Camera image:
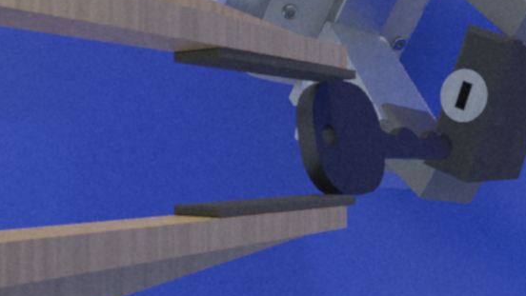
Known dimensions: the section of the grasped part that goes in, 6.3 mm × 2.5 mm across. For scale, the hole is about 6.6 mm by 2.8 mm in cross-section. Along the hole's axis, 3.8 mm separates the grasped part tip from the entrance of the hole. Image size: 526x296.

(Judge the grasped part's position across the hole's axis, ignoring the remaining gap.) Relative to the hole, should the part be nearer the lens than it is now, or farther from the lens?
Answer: Nearer

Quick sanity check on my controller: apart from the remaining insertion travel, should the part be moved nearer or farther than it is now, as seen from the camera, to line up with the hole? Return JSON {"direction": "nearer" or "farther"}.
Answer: {"direction": "nearer"}

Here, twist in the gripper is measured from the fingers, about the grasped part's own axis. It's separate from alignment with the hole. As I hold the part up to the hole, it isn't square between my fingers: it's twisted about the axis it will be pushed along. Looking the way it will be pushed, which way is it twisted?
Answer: Counterclockwise

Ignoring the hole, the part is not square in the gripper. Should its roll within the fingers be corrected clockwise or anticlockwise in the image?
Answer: Clockwise

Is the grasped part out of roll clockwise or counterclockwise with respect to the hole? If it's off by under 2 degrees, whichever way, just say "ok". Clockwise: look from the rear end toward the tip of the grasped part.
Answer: Counterclockwise

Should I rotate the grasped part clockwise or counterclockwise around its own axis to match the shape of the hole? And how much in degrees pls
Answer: Clockwise, 32 degrees

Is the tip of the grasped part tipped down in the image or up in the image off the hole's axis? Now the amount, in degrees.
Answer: Down, 1 degree

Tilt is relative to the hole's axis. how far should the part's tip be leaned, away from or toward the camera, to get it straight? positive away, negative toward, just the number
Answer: -2°

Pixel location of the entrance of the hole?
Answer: (463, 95)

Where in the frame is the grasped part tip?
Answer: (447, 145)

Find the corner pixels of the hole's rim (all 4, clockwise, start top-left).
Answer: (463, 80), (472, 84), (464, 110), (454, 106)

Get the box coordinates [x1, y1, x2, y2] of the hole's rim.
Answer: [454, 80, 472, 110]

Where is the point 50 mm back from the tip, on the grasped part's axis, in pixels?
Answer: (309, 136)

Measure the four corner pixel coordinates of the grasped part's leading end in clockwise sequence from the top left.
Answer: (442, 142), (451, 140), (453, 148), (443, 150)

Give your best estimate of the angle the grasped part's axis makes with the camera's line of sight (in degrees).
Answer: 27 degrees

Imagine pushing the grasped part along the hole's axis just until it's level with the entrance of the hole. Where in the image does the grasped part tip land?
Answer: (455, 146)

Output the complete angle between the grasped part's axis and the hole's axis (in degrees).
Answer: 2 degrees

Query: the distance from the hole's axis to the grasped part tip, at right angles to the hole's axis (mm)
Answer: 11.9 mm
